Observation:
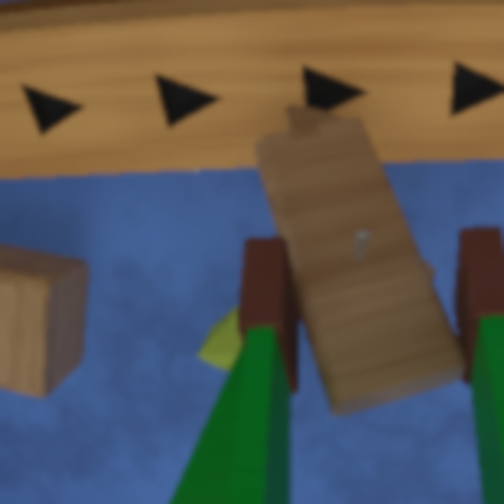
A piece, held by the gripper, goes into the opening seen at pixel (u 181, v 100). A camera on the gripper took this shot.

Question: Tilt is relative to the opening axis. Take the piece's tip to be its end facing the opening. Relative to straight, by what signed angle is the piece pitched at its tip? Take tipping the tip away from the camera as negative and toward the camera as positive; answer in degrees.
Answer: +8°
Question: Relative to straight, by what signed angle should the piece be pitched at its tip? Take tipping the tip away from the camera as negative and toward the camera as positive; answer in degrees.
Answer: -8°
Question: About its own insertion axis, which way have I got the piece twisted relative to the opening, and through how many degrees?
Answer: Clockwise, through 5 degrees.
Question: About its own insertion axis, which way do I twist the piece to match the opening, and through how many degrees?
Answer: Counterclockwise, through 5 degrees.
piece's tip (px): (299, 112)
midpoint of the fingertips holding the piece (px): (374, 272)
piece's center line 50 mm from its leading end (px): (384, 345)
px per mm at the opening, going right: 4.9
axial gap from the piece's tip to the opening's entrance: 4.3 mm
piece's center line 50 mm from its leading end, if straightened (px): (290, 331)
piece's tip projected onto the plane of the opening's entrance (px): (300, 98)
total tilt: 20 degrees
